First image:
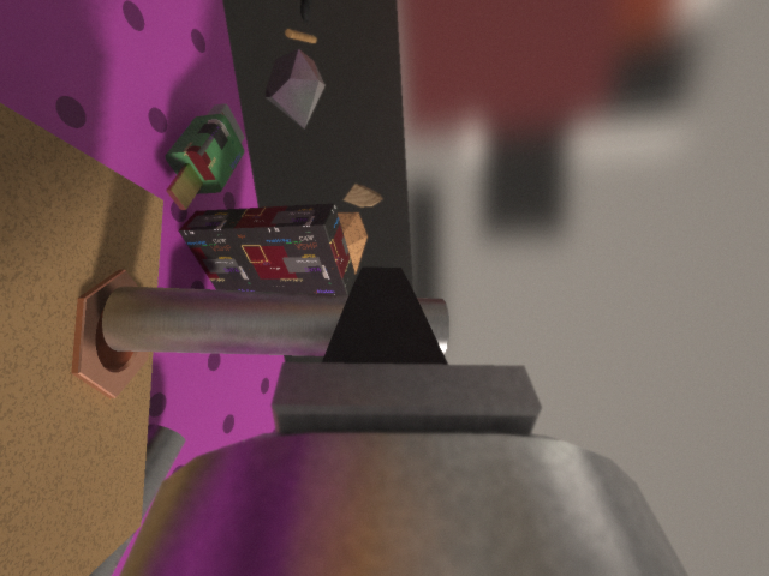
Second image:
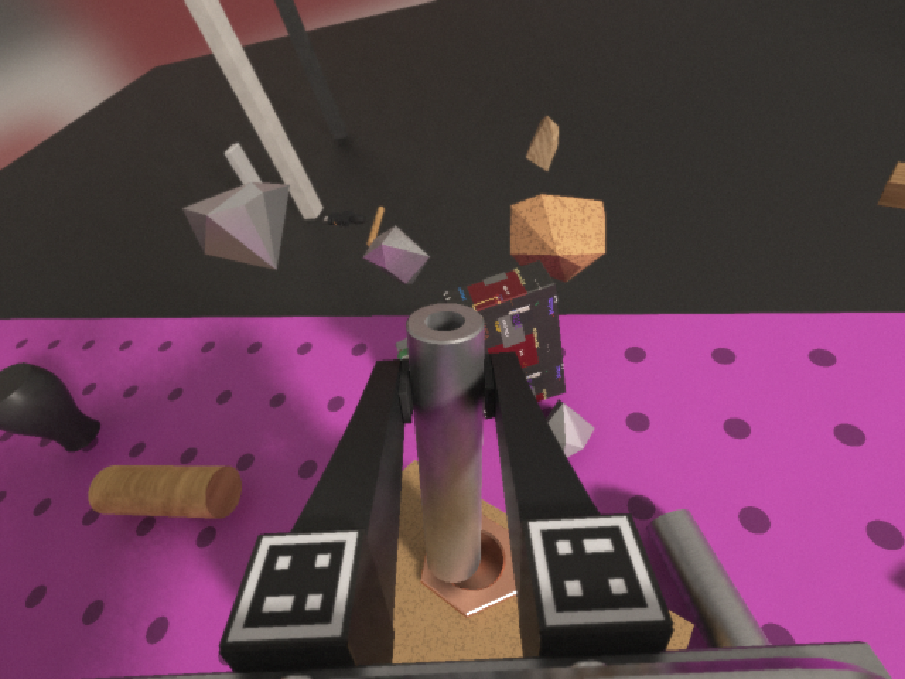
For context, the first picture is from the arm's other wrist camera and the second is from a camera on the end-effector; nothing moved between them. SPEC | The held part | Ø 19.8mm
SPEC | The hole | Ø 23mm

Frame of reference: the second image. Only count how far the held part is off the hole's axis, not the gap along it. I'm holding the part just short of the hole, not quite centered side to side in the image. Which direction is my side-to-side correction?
Rightward.
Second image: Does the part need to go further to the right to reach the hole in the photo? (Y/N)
Y
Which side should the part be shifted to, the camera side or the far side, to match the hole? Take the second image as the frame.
The far side, 1 mm.
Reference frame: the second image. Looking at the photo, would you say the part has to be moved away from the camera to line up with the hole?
Yes
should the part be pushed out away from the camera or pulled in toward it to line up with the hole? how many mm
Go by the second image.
pushed out away from the camera, 1 mm
